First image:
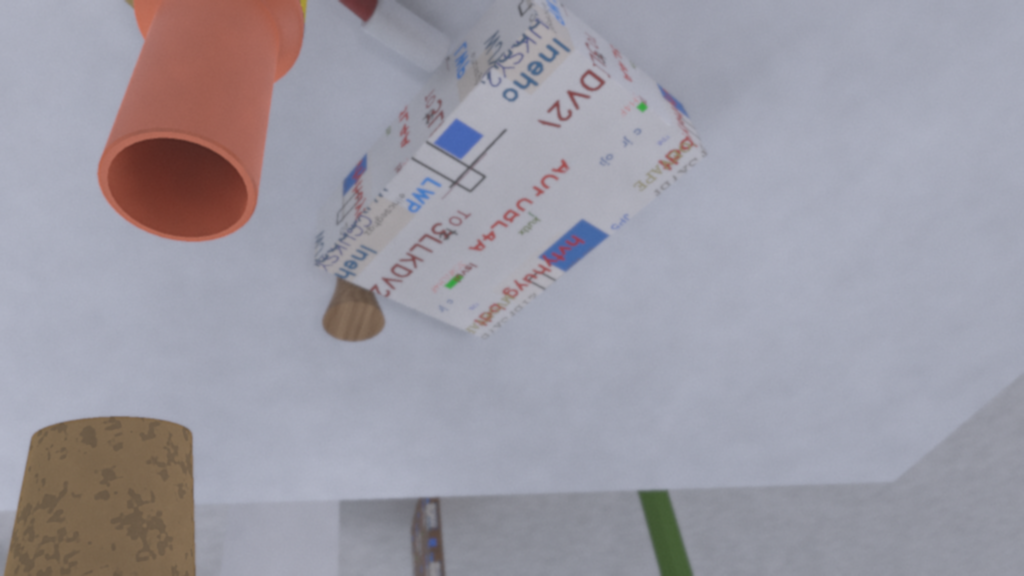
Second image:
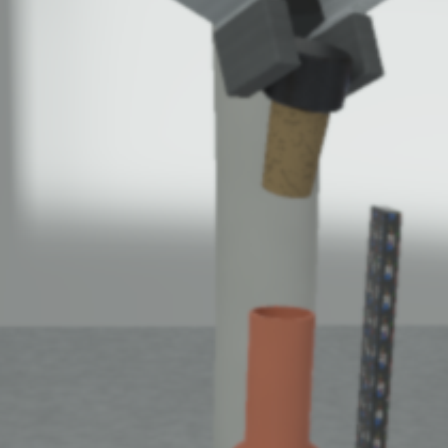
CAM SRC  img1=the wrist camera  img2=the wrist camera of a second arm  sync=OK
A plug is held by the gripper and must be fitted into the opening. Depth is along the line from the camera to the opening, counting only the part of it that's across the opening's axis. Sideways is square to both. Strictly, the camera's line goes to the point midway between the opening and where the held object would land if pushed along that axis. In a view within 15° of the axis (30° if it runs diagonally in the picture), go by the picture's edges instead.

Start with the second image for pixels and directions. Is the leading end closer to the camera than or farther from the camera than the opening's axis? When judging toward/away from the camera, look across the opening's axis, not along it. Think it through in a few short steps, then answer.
The second image: leading end at (286, 189), opening at (282, 312)
The first image: leading end at (115, 438), opening at (179, 190)
Let g be the gap along the axis, d the offset away from the second image's camera, and s the offset to the right in the second image
s ≈ -0.4 mm
In the second image it looks 40.0 mm out along the axis: 0.98 g + 0.21 d = 40.0
In the first image it looks 29.2 mm out along the axis: 0.67 g - 0.74 d - 0.06 s = 29.2
Solving: g = 41.3 mm, d = -2.1 mm
Answer: Closer

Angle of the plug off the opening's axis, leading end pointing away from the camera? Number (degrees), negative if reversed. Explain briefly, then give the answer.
If it were straight, the plug would be seen about 85° from end-on
It's seen about 71° from end-on
Its back end leans 85 - 71 = 14° closer to the camera, so its leading end points farther from the camera
Answer: +14
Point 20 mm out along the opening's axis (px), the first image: (155, 289)
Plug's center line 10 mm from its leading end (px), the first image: (107, 528)
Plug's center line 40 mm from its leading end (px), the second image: (308, 67)
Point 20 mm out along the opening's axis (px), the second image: (285, 253)
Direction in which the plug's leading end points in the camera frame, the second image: [-0.24, 0.88, 0.42]
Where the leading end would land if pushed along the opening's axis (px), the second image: (281, 313)
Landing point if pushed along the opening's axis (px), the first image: (175, 199)

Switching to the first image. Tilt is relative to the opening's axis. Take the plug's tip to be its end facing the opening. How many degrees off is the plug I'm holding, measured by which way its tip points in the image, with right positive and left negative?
-8°

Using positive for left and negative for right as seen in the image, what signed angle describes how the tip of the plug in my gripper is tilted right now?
8°
